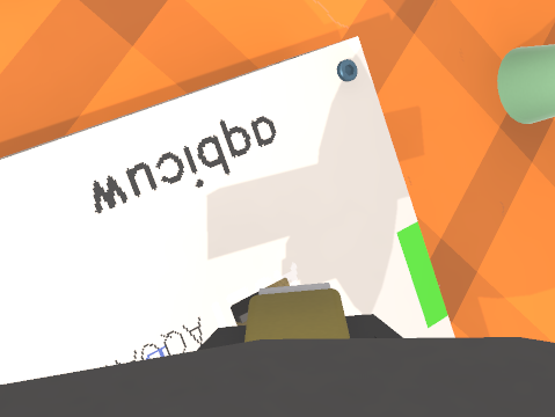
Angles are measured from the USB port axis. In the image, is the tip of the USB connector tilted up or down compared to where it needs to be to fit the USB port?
up
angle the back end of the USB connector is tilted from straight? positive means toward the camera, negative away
+28°
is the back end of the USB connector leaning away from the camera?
no
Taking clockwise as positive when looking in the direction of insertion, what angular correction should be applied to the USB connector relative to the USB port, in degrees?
-14°
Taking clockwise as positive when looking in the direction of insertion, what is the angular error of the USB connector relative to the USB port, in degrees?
14°
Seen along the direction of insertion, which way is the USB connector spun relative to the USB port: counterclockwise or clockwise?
It's spun clockwise.
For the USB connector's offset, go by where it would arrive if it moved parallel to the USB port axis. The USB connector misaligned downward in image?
No
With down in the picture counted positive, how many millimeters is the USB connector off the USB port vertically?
-1.8 mm
